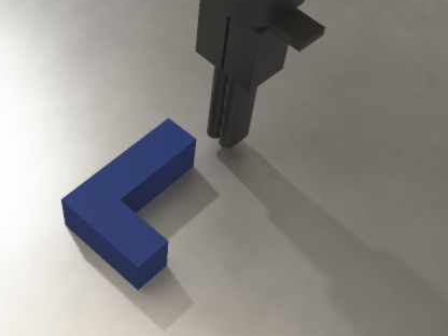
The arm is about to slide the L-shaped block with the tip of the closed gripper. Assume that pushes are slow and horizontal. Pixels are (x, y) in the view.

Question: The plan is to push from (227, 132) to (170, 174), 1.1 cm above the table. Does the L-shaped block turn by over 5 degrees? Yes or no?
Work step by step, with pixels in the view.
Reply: In the view, it goes mostly left.
The center of mass is at (130, 200).
The push's line passes through the center of mass.
Pushing left, through the center of mass, slides it with almost no turn.
Answer: No
